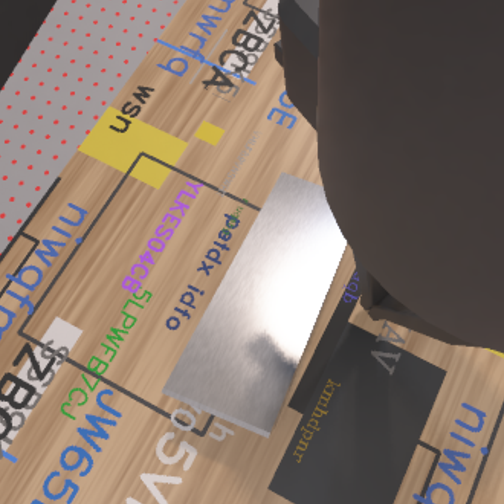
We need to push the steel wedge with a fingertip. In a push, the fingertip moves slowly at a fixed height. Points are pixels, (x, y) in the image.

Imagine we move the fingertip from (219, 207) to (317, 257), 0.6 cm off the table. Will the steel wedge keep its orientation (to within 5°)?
No
